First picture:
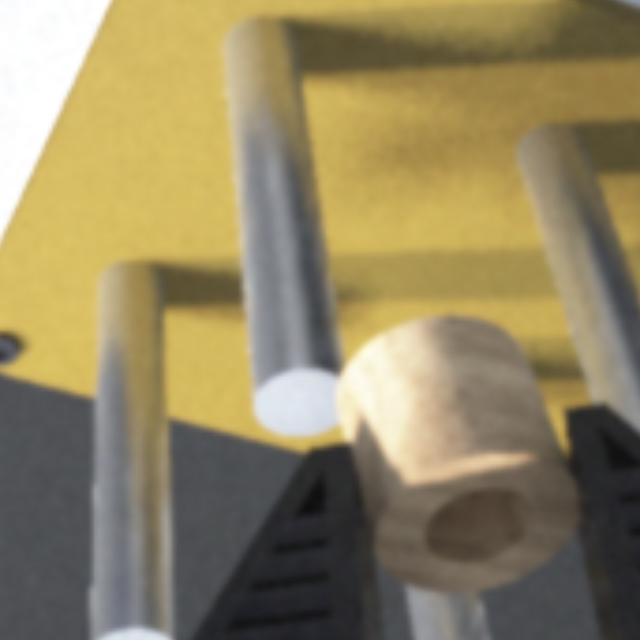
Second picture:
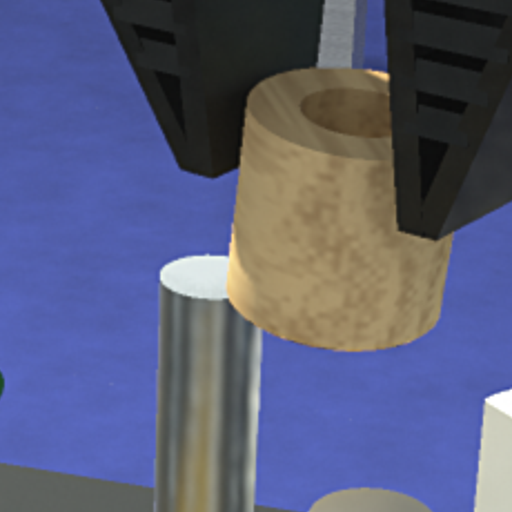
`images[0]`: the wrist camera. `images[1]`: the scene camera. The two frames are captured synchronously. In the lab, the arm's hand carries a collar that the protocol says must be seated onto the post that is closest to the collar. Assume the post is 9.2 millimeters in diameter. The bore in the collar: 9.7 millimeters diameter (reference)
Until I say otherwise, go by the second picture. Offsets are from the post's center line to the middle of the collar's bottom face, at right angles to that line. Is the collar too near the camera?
Yes
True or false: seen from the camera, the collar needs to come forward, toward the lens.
False
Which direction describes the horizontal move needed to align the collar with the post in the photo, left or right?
Left
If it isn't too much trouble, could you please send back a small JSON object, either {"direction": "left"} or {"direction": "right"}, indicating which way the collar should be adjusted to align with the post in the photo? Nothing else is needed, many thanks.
{"direction": "left"}
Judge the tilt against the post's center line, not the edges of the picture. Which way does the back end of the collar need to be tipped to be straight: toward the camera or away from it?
The back end needs to be tipped away from the camera.
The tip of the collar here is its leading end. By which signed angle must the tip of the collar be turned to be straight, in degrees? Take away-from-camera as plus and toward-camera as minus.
-3°
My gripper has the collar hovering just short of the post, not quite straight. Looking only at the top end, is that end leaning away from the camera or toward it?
Toward the camera.
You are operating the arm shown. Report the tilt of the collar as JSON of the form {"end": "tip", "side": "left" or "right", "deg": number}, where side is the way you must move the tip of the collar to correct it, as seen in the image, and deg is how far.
{"end": "tip", "side": "right", "deg": 4}
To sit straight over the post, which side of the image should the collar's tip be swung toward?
Right
